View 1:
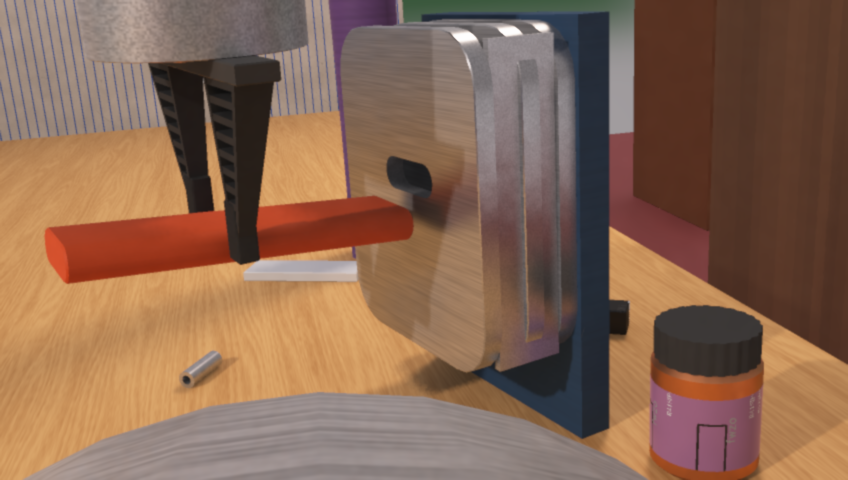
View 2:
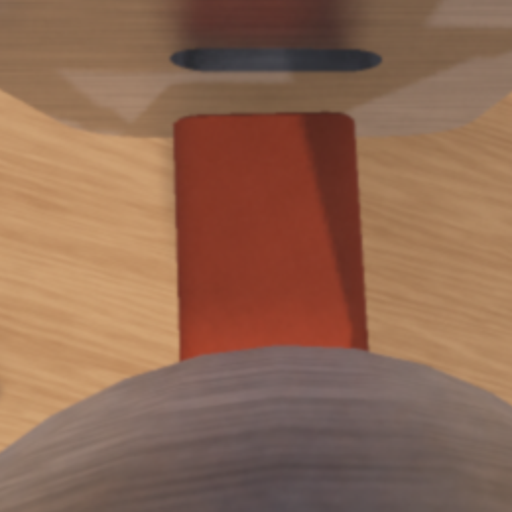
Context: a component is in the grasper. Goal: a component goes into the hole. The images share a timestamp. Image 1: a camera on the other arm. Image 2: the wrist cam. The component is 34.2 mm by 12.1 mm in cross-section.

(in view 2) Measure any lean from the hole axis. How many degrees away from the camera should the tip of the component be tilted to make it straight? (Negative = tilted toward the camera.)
-5.2°
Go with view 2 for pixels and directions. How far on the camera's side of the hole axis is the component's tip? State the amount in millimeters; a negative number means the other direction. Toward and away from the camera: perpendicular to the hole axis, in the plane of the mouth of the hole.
-15.3
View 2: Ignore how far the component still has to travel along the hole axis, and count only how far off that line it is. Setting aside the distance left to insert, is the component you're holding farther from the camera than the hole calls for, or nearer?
Farther
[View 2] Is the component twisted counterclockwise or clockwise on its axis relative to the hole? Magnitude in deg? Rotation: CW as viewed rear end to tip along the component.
Clockwise, 2.0 deg
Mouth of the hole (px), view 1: [408, 176]
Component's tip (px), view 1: [391, 216]
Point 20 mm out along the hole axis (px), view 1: [361, 185]
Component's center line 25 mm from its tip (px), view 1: [332, 223]
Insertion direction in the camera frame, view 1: [0.86, -0.19, 0.48]
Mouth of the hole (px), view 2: [277, 61]
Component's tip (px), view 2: [265, 121]
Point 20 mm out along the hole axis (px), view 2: [280, 181]
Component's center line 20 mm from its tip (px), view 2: [270, 226]
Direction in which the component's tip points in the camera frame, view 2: [-0.06, -0.99, 0.11]
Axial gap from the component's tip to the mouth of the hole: 7.0 mm
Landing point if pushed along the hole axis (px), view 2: [264, 85]
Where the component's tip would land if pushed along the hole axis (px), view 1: [407, 213]
